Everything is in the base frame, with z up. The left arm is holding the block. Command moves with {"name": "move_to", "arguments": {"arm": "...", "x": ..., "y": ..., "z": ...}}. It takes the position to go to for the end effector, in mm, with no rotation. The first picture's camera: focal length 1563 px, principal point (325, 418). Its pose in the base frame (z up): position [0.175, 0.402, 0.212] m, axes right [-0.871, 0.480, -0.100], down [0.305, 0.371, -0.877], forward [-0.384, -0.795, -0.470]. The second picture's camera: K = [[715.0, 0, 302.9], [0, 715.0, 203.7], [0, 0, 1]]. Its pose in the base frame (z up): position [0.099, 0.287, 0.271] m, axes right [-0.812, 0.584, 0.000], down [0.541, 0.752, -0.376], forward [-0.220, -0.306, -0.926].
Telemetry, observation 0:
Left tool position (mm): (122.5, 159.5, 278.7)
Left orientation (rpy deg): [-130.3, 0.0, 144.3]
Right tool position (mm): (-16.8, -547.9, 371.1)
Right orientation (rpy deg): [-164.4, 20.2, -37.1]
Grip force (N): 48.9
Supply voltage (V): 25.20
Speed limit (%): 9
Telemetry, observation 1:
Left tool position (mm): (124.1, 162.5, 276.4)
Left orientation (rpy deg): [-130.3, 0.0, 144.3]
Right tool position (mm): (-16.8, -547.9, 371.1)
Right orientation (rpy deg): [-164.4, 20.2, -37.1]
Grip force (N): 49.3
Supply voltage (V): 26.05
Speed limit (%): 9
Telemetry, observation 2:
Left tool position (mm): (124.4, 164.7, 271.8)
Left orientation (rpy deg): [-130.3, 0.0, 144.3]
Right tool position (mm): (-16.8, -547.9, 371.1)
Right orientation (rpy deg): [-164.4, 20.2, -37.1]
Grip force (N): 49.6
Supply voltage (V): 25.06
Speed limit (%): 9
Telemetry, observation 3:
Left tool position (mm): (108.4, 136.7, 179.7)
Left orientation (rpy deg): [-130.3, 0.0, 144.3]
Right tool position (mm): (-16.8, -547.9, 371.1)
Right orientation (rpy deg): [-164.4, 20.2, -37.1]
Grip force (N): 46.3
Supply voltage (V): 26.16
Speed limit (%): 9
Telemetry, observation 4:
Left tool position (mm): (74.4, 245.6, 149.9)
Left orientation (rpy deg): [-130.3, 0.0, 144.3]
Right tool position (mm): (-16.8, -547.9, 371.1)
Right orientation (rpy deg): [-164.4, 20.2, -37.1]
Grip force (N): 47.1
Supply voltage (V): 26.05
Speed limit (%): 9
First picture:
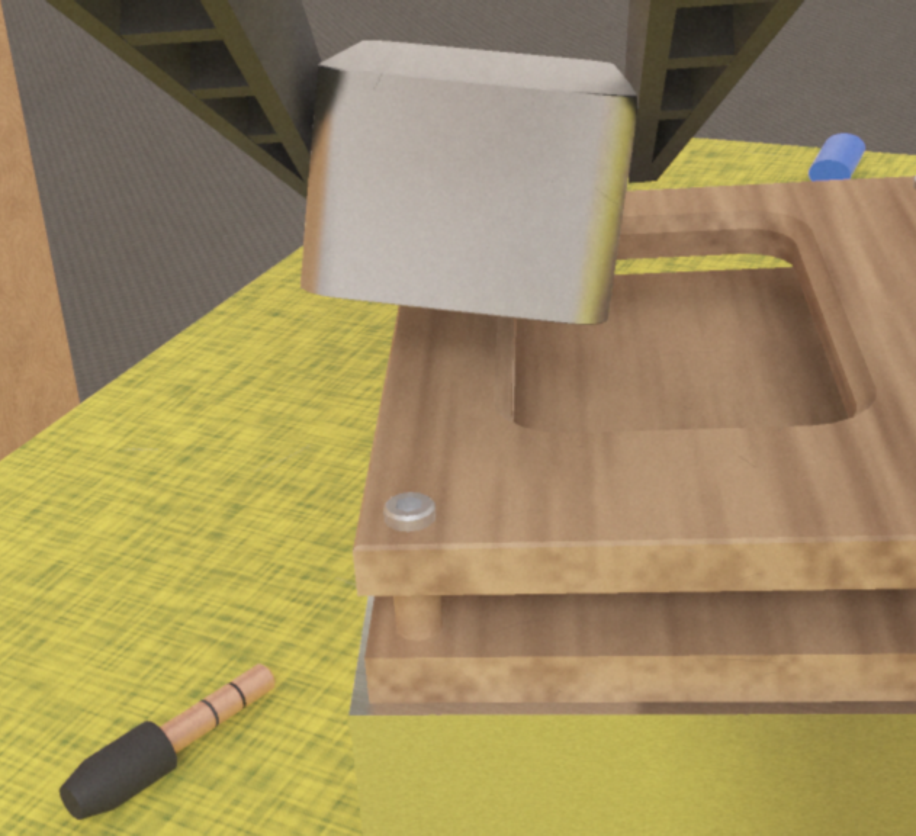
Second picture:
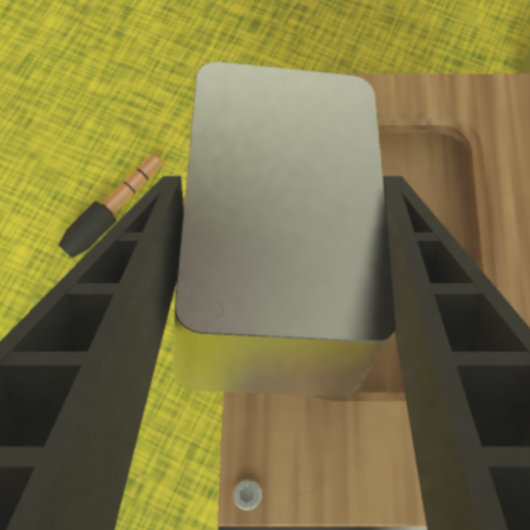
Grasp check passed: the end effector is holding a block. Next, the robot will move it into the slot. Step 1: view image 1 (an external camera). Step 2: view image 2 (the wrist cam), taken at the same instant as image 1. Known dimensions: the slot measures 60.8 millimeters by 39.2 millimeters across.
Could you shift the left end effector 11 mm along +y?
{"name": "move_to", "arguments": {"arm": "left", "x": 74.4, "y": 256.6, "z": 149.9}}

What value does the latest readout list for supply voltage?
26.05 V
